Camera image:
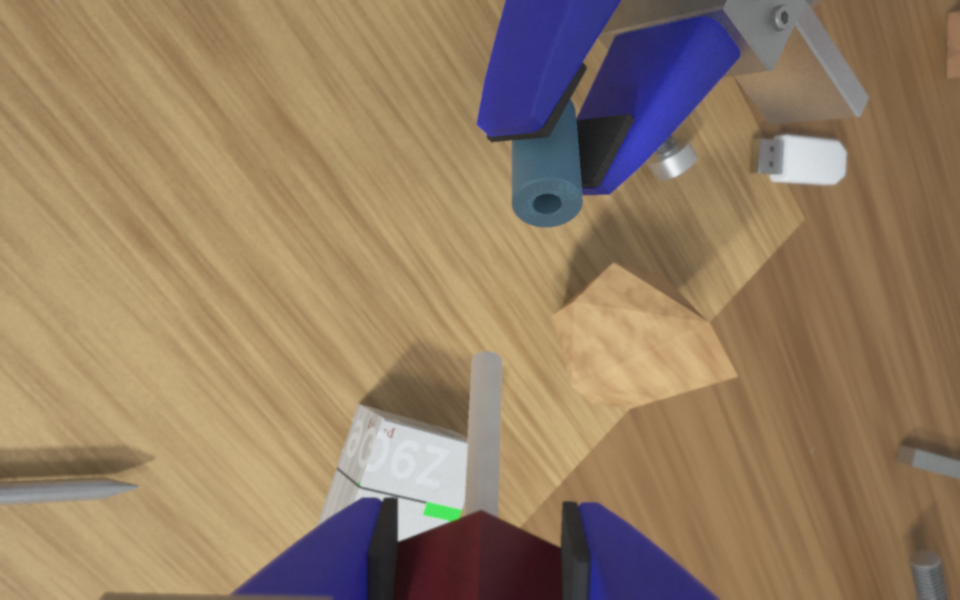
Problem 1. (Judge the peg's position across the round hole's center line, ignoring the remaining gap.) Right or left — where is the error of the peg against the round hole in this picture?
Left
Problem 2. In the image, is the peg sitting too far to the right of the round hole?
No
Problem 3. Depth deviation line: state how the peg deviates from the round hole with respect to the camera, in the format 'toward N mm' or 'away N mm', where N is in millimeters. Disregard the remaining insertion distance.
away 1.0 mm
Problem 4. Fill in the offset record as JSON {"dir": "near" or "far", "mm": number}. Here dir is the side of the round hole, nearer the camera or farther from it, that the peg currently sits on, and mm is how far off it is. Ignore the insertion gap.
{"dir": "far", "mm": 1.0}
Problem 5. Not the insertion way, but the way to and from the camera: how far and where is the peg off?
1.0 mm too far from the camera
